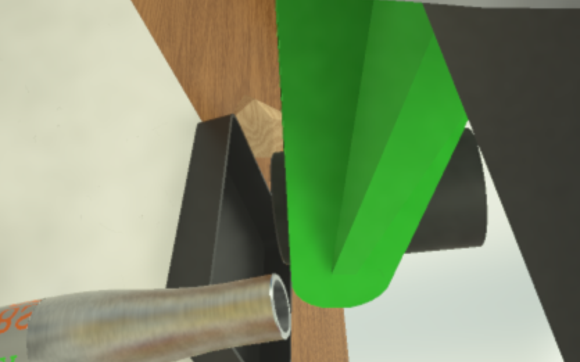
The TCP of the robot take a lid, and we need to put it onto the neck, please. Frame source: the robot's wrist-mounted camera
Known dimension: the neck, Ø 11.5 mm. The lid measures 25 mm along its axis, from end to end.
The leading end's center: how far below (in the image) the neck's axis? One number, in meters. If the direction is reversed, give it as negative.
-0.0147
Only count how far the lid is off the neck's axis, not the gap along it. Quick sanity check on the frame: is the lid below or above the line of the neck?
Above
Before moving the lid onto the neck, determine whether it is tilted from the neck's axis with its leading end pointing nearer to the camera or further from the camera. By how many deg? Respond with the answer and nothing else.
nearer, 7°
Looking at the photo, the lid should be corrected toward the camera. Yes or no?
No
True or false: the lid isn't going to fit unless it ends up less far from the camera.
False
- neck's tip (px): [281, 305]
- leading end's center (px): [279, 208]
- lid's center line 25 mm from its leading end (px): [469, 187]
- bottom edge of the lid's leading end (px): [285, 265]
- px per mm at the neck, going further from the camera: 1.5
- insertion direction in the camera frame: [-0.94, 0.21, 0.28]
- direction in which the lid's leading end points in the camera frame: [-0.98, 0.11, 0.17]
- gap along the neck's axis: 0.0085 m
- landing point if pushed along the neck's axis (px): [221, 221]
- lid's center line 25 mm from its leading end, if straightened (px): [468, 167]
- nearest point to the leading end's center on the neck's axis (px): [329, 297]
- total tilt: 9°
